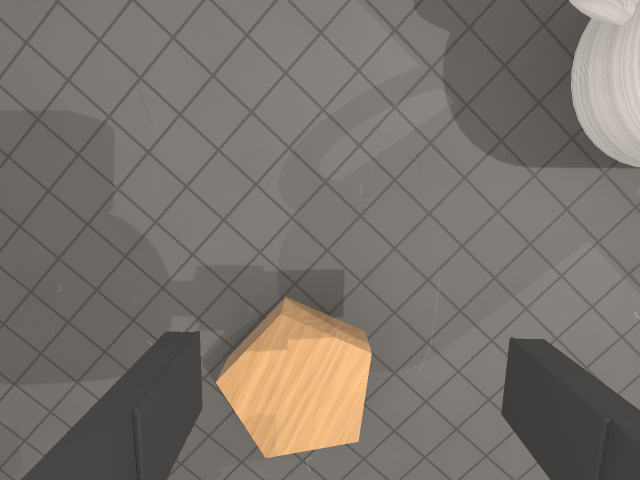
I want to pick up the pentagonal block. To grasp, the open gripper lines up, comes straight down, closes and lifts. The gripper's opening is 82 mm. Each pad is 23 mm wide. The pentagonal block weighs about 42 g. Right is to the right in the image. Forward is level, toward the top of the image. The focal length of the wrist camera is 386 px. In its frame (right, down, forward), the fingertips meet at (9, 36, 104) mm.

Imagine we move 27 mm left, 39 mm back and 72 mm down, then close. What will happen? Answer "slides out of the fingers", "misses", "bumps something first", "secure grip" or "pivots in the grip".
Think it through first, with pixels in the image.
Open fingertips: (194, 369) and (368, 373)
Their height above the table: 7 mm
Way in: clear.
The fingers overlap it by 16 mm from their tips.
Width at the pads: 64 mm
Once gripped, the pads press on it head-on.
Weight: about 42 g
Center of mass: (299, 377), 2 mm horizontally from the middle of where it's gripped
The pads can hold that.
Answer: secure grip

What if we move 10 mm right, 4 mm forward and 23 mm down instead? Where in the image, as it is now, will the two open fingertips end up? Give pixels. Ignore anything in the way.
(252, 323) and (502, 328)

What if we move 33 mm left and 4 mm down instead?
(86, 363) and (379, 369)

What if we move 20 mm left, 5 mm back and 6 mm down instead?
(138, 375) and (423, 381)

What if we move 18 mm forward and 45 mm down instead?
(235, 265) and (452, 270)
